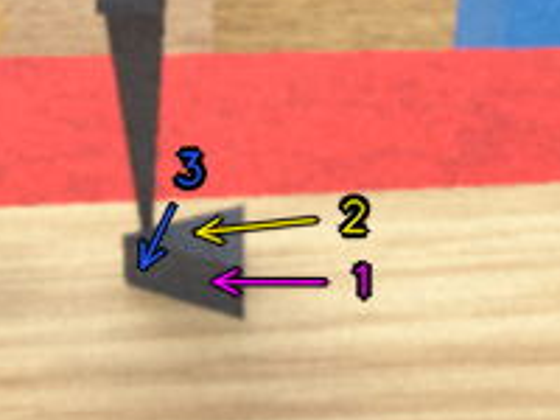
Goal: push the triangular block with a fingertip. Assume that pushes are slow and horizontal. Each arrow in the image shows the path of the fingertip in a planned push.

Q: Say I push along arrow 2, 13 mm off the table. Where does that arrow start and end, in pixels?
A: From (315, 219) to (197, 232)

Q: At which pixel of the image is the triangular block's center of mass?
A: (203, 259)

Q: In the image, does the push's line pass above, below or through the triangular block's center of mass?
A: Above it

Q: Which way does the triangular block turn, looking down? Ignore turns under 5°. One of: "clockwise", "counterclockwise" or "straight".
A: counterclockwise
